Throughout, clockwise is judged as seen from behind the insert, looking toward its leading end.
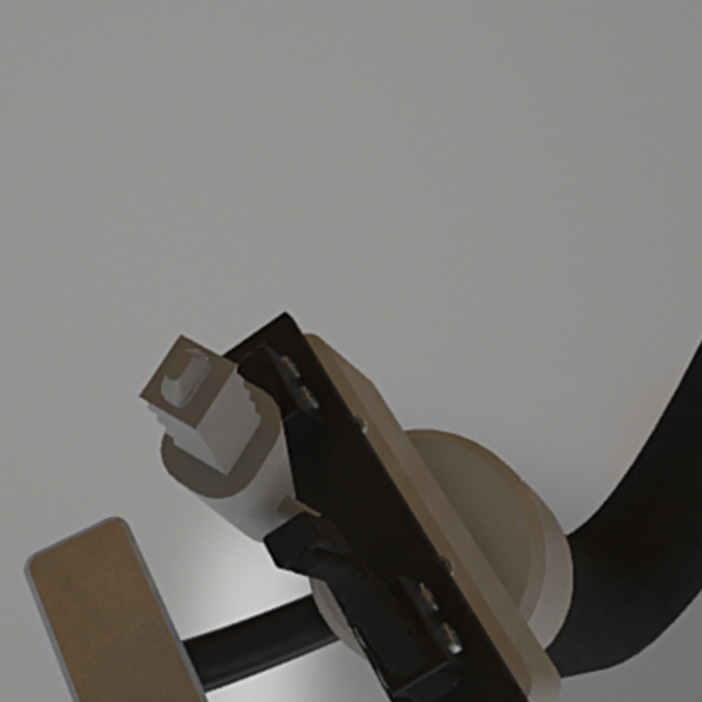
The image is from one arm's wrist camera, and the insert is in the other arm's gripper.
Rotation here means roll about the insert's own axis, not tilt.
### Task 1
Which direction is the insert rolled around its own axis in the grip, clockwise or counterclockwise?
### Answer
Clockwise
